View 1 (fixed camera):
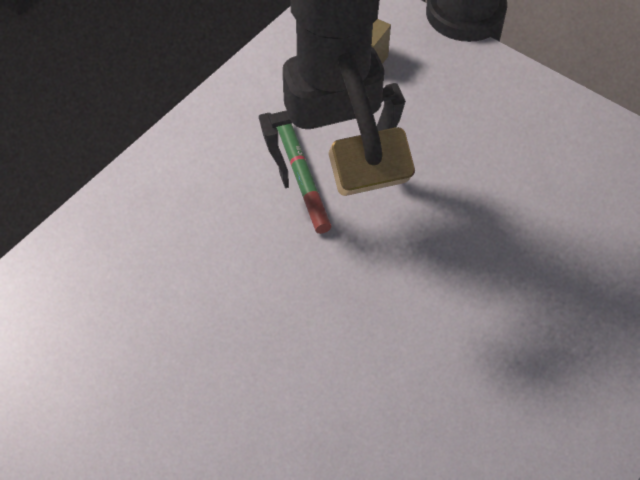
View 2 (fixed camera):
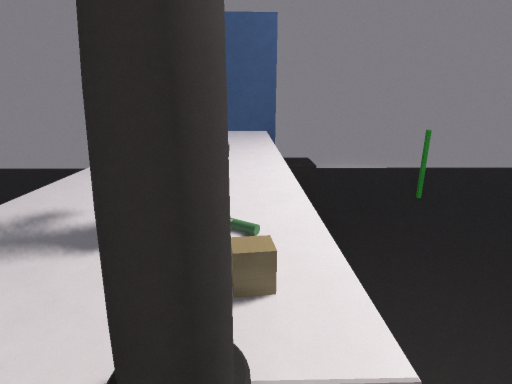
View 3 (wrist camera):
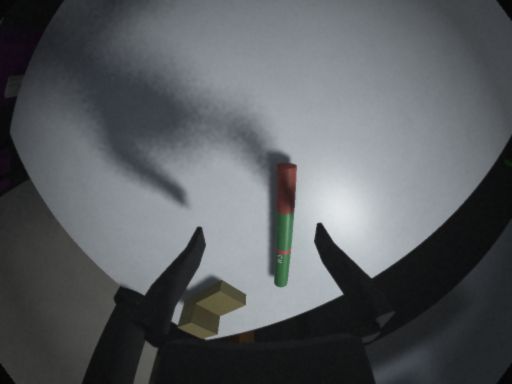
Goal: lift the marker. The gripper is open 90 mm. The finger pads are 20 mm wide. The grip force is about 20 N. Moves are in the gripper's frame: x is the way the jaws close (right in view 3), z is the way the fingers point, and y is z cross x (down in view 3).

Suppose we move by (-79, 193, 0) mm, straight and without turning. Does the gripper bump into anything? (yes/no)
yes

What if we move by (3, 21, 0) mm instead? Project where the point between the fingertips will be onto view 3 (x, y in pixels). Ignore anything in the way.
(263, 254)

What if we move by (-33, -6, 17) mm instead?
(220, 219)

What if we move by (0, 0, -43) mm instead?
(261, 278)
